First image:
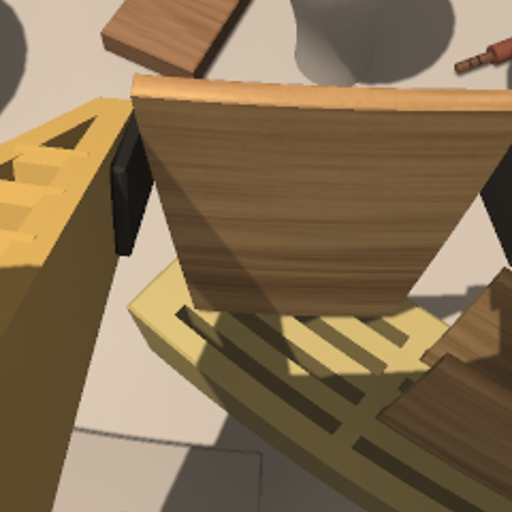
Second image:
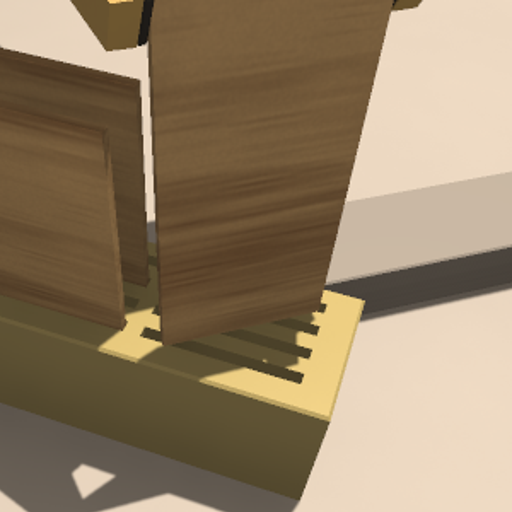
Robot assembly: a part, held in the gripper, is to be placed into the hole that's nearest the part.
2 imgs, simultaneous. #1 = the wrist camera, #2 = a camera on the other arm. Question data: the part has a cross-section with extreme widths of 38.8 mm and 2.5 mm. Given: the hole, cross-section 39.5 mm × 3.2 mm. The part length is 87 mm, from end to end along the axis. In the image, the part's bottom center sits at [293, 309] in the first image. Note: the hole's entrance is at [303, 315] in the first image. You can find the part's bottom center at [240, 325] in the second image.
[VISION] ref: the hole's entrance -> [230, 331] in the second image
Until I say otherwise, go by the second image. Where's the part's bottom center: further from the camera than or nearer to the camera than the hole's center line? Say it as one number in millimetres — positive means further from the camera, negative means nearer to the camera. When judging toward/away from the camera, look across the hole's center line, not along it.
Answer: 0.4
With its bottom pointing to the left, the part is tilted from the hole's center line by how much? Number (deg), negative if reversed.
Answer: -1.0
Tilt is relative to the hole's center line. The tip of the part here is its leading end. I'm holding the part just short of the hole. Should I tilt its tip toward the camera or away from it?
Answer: Away from the camera.
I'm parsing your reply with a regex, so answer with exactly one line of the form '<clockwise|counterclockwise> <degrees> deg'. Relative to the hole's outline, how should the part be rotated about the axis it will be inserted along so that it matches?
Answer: clockwise 36.7 deg
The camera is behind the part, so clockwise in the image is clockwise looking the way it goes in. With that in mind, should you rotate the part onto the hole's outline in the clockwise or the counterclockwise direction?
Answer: Rotate it in the clockwise direction.
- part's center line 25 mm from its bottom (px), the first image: [300, 276]
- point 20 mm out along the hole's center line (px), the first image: [310, 287]
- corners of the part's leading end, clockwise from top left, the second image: [160, 338], [314, 304], [318, 311], [163, 346]
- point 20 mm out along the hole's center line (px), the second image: [237, 271]
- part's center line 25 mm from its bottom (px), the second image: [249, 242]
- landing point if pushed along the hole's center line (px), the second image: [240, 331]
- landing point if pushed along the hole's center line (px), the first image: [292, 312]
